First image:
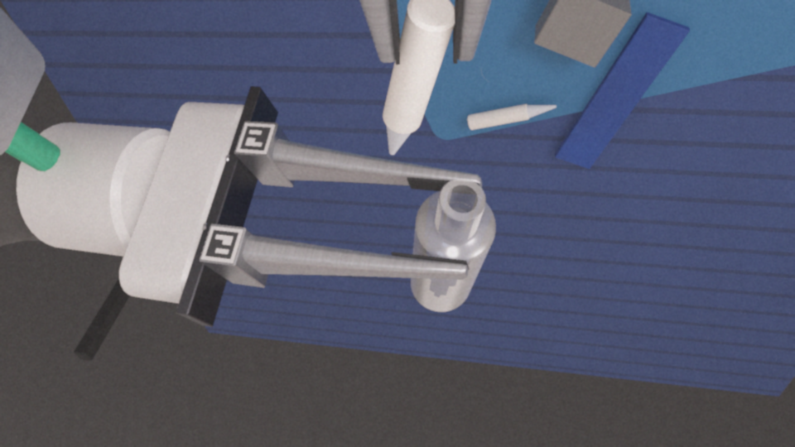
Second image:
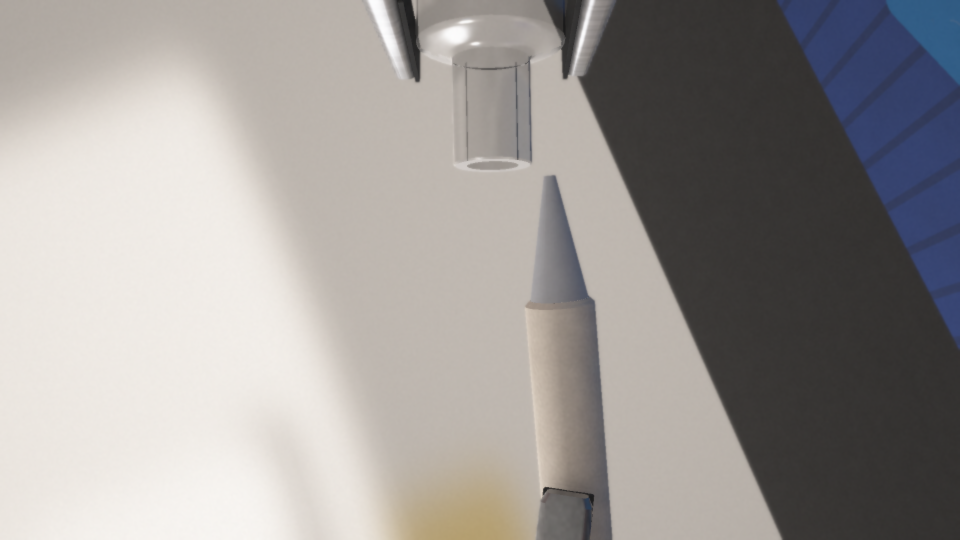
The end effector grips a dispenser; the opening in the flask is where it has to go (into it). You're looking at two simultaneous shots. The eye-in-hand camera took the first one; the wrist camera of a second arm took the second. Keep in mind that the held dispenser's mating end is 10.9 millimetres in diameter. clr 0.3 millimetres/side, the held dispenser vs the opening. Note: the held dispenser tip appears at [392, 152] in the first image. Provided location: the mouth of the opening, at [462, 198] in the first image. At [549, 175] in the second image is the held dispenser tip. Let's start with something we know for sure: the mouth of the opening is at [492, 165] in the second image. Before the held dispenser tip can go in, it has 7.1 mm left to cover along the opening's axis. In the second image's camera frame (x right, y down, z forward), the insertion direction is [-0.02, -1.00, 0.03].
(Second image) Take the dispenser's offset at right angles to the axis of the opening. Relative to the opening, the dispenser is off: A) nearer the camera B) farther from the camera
A
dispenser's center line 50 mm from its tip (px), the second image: [570, 437]
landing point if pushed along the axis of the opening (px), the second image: [548, 137]
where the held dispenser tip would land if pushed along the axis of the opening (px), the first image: [392, 160]
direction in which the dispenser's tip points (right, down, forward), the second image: [-0.09, -0.99, -0.11]
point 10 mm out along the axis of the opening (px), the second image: [493, 210]
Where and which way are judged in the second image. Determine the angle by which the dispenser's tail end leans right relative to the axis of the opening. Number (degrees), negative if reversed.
+4
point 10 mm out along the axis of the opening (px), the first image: [465, 187]
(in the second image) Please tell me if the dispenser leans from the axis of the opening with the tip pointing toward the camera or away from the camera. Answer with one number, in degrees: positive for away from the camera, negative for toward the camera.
-8
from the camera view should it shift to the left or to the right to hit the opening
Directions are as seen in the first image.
to the right
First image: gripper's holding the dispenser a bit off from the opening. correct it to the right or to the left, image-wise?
to the right
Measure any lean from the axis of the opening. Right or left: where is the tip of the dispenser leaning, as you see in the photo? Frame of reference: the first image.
left
